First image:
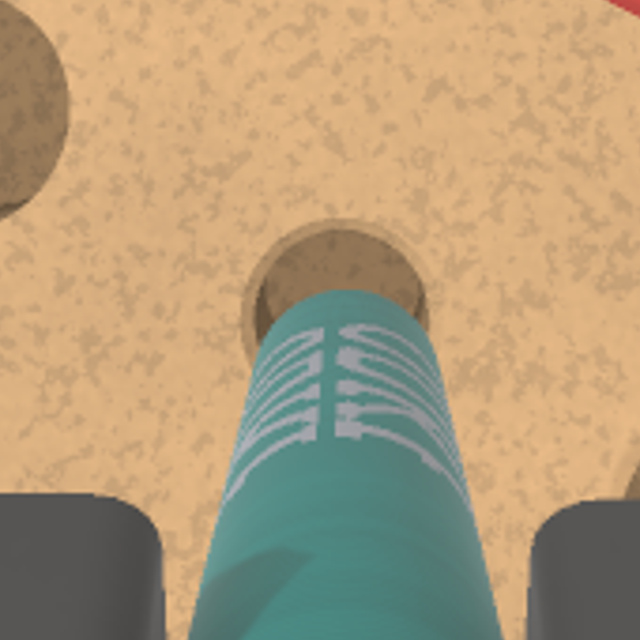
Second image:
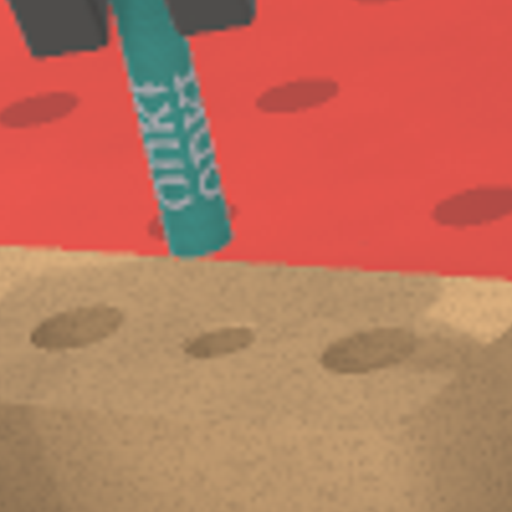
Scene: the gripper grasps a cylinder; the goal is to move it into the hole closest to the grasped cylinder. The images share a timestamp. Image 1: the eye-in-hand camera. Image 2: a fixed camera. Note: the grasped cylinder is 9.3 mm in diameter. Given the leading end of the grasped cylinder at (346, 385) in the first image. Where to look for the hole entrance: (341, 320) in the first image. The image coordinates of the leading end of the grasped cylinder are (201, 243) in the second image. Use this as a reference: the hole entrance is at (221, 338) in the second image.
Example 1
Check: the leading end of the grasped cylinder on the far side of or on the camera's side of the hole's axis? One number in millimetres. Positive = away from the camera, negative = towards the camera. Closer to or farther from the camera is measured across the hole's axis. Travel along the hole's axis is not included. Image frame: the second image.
-0.2
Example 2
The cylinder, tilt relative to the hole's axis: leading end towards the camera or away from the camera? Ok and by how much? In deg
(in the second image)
0 degrees
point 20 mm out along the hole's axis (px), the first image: (339, 402)
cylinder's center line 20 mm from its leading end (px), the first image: (346, 506)
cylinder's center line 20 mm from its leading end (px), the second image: (172, 120)
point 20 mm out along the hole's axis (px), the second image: (193, 217)
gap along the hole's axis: 15.8 mm
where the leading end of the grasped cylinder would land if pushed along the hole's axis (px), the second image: (223, 338)
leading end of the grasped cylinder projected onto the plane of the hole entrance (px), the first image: (347, 323)
